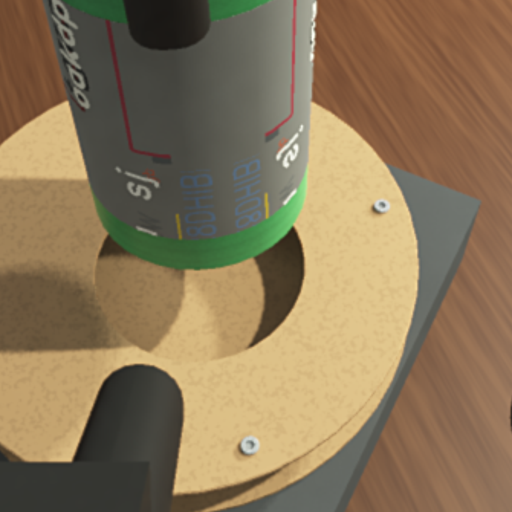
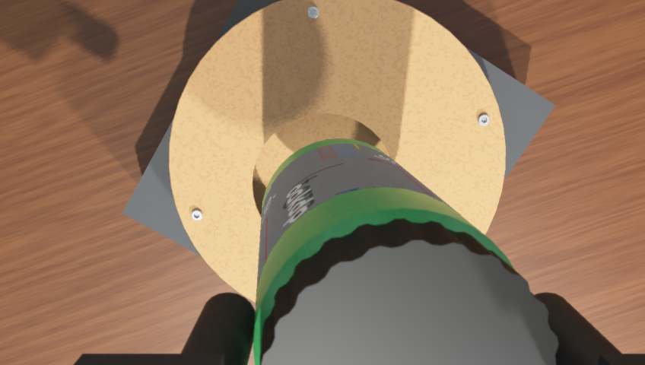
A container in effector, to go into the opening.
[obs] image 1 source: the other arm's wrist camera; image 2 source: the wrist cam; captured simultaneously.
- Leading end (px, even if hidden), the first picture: (200, 187)
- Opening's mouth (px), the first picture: (199, 263)
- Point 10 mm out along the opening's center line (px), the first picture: (196, 245)
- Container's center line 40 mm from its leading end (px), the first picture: (189, 73)
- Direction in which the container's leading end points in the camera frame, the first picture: [0.02, 0.65, 0.76]
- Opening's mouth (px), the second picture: (324, 185)
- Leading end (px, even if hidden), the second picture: (337, 212)
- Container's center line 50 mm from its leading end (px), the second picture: (359, 263)
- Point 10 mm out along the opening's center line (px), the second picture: (325, 190)
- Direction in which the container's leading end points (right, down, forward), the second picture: [-0.09, -0.23, 0.97]
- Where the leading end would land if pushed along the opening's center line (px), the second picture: (333, 192)
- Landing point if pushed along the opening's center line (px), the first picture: (209, 251)
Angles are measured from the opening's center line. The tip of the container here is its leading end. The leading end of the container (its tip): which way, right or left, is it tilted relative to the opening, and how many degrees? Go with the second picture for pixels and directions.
Left, 4°
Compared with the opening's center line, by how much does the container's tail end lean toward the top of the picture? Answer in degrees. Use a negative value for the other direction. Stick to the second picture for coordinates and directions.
-1
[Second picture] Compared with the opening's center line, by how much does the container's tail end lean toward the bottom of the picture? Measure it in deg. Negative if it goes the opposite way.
+1
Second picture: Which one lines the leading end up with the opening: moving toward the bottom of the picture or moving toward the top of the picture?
Up
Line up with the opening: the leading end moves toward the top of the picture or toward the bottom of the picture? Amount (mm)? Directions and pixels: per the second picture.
Up, 3 mm
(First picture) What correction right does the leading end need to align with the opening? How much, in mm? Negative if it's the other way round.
-3
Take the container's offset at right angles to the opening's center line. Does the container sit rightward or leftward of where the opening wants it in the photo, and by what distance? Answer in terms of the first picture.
Rightward, 3 mm
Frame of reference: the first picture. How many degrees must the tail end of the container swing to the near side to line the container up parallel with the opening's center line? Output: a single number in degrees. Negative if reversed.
+4
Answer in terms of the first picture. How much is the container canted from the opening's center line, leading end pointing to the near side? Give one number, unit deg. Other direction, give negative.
+4
